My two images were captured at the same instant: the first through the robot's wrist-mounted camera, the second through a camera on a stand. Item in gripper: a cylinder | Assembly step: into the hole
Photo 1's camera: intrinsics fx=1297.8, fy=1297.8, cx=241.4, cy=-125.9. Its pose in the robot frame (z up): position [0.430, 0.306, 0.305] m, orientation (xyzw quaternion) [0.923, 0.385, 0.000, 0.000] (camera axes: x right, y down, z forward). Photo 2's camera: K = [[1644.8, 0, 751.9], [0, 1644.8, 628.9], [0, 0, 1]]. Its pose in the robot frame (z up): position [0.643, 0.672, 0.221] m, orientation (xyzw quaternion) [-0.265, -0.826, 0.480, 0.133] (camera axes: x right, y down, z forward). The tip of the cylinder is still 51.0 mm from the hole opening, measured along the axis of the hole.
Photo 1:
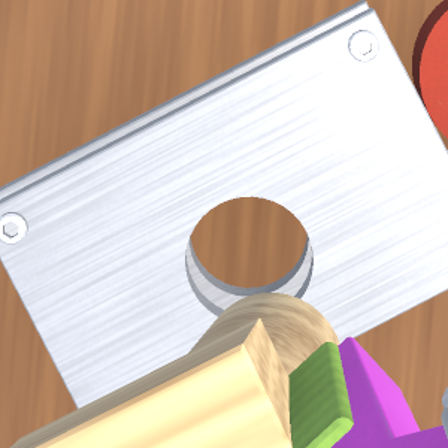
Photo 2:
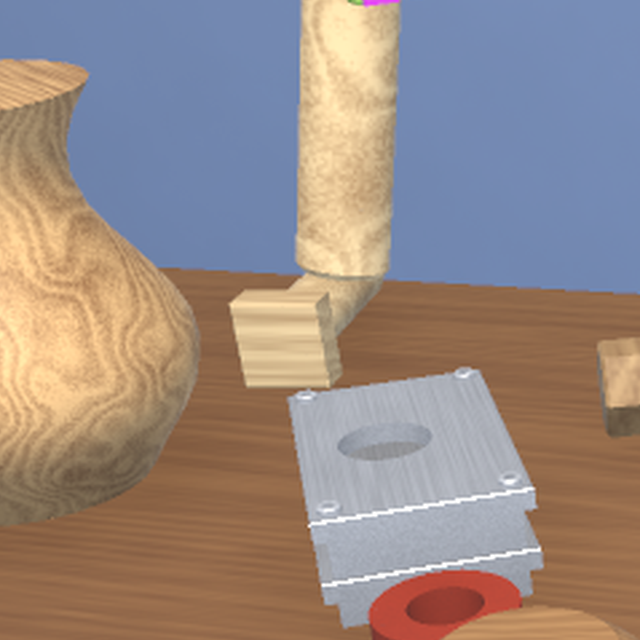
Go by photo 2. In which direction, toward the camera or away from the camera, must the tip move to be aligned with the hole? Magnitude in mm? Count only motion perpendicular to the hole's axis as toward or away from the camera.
2.4 mm away
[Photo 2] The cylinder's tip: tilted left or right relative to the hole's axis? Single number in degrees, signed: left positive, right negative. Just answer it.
11
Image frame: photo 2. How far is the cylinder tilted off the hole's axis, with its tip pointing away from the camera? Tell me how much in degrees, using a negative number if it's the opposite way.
-4
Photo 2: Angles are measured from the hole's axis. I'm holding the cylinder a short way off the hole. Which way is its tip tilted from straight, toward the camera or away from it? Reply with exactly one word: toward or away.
toward
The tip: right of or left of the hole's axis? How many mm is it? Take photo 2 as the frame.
3.9 mm left
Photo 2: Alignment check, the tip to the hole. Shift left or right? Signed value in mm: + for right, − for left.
3.9
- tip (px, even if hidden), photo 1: [273, 364]
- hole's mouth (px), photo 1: [249, 260]
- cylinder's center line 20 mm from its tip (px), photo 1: [258, 393]
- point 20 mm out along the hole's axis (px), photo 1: [249, 291]
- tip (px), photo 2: [342, 272]
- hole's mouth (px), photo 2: [384, 440]
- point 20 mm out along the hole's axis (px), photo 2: [374, 375]
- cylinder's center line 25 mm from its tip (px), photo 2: [345, 178]
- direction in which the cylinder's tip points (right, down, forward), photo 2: [-0.13, 0.91, 0.40]
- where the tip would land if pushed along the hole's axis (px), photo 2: [371, 445]
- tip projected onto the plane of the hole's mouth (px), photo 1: [267, 272]
